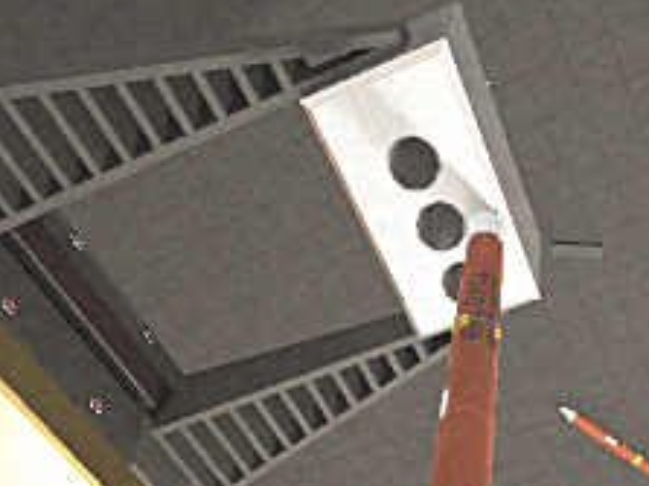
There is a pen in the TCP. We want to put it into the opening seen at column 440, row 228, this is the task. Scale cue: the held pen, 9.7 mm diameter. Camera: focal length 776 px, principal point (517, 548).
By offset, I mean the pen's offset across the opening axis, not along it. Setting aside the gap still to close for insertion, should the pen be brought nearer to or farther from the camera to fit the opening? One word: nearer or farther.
farther
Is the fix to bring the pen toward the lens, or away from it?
Away from the lens, 3 mm.
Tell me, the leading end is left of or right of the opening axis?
right
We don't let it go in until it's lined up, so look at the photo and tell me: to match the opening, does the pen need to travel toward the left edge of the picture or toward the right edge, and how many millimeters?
Toward the left edge, 12 mm
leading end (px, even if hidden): (487, 228)
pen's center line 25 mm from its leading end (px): (482, 271)
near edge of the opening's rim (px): (443, 204)
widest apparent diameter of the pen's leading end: 30 px
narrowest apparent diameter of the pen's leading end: 29 px
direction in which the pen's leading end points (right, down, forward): [0.02, -0.69, 0.72]
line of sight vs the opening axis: 22°
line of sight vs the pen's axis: 22°
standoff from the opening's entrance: 1 mm
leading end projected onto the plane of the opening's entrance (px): (487, 227)
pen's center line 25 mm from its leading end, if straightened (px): (482, 271)
